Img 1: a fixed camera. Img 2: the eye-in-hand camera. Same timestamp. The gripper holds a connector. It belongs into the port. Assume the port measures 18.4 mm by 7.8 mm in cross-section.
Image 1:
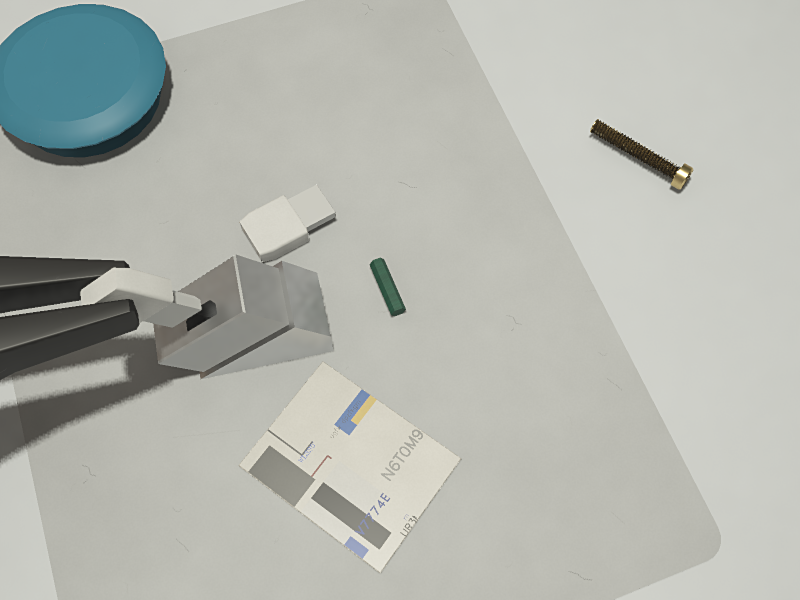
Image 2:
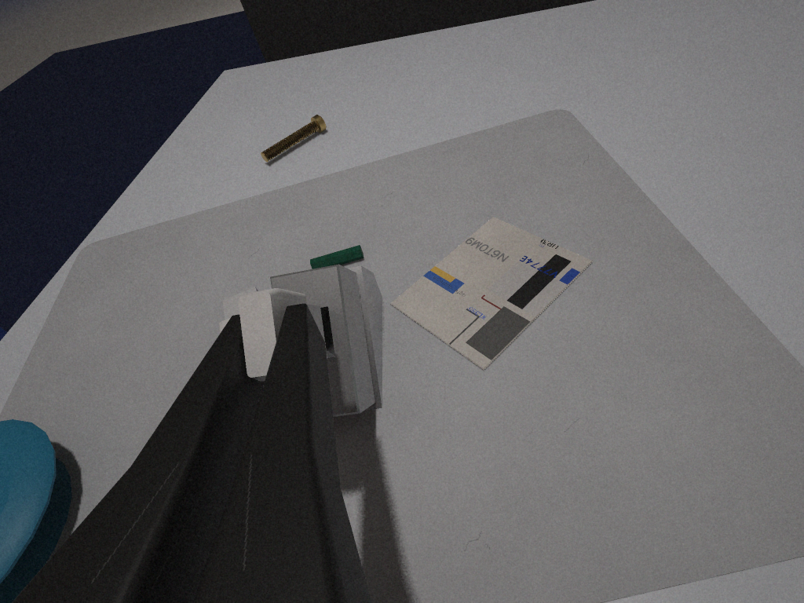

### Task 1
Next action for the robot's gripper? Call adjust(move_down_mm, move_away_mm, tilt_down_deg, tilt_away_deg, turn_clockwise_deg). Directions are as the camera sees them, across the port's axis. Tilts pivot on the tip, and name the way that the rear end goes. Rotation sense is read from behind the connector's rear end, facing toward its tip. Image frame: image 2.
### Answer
adjust(-0.1, -0.1, 0, 0, 0)
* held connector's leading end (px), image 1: (186,310)
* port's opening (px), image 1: (200,314)
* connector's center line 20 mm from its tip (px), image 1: (145,300)
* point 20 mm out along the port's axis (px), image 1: (161,305)
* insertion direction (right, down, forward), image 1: [0.59, 0.20, 0.78]
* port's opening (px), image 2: (321,333)
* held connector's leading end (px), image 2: (313,333)
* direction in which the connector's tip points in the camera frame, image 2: [0.16, 0.06, 0.99]
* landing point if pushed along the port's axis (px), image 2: (321,333)
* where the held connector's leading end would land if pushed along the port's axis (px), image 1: (200,314)
